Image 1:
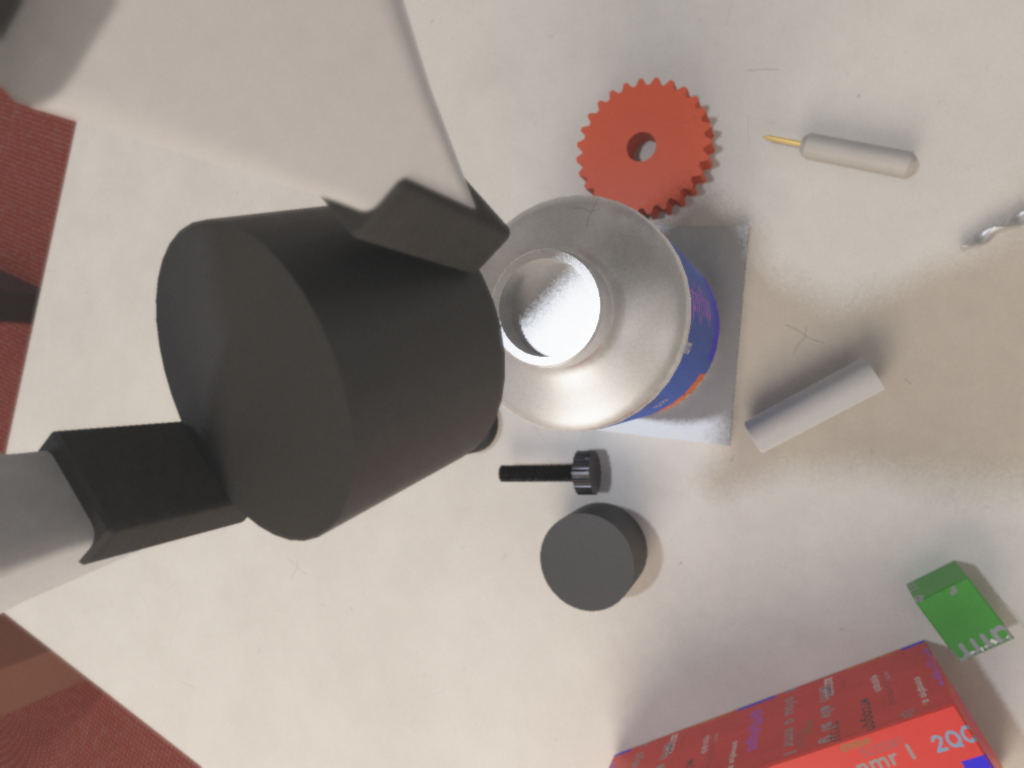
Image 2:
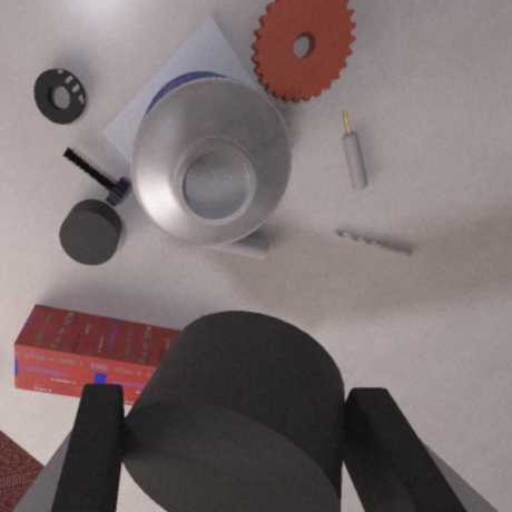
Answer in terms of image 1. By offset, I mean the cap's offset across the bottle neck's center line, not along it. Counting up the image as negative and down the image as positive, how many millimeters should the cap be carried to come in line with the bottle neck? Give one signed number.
-11 mm

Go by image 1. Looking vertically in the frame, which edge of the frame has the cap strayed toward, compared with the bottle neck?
The bottom edge

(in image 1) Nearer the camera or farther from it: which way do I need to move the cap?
Farther from it.

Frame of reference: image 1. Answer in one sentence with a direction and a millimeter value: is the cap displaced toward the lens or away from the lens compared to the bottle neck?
It is displaced 14 mm toward the lens.

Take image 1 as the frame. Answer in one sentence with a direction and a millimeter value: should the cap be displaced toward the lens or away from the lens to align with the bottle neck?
It should be displaced 14 mm away from the lens.

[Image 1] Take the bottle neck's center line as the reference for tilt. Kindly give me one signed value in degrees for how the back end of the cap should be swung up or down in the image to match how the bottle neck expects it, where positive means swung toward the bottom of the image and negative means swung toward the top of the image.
-18.9°

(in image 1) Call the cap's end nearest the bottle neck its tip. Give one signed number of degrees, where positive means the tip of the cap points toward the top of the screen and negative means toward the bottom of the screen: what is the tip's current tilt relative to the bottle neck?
18.9

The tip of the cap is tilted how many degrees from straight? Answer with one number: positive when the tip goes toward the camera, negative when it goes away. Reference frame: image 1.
+13.0°

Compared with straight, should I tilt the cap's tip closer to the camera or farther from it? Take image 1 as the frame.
Farther from the camera.

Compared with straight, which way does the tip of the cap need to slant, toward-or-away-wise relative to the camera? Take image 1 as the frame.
Away from the camera
